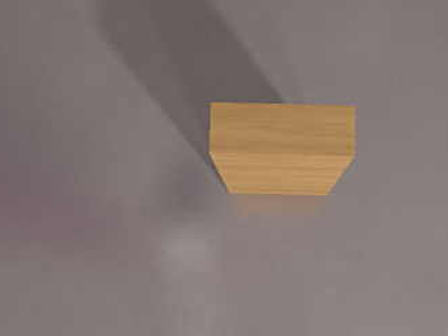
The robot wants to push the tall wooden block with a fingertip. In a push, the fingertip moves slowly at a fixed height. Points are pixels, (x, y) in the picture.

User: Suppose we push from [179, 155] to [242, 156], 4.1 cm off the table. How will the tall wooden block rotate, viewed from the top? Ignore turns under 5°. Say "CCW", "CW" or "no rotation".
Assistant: no rotation
